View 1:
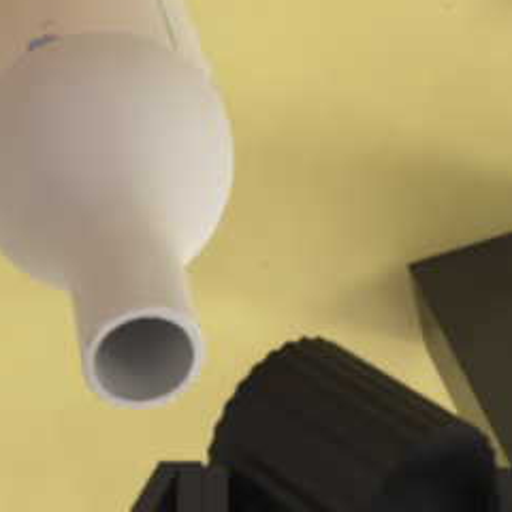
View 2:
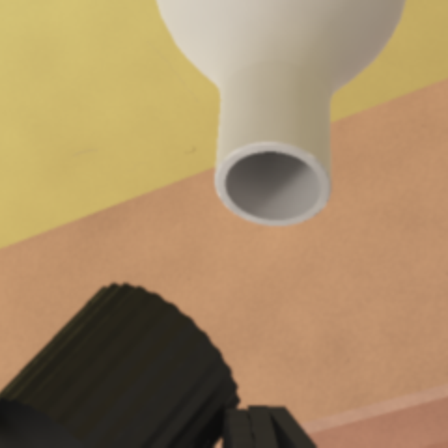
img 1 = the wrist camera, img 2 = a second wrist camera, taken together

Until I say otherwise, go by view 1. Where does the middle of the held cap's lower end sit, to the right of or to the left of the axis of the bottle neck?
Right
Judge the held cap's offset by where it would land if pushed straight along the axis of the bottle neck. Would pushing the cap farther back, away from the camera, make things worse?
No
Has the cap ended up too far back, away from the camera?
No
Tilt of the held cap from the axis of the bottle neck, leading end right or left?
Left
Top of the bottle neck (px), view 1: [144, 359]
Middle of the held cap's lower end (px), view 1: [282, 433]
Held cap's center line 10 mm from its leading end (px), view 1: [364, 488]
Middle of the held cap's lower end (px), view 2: [163, 356]
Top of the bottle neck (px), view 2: [272, 186]
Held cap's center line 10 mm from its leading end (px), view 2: [102, 426]
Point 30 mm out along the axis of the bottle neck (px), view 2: [265, 424]
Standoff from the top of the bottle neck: 19.8 mm
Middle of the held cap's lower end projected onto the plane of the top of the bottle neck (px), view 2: [178, 212]
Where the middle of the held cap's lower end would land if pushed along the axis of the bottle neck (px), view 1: [239, 300]
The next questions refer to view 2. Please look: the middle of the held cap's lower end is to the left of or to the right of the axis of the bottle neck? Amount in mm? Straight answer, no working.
Left, 9.9 mm
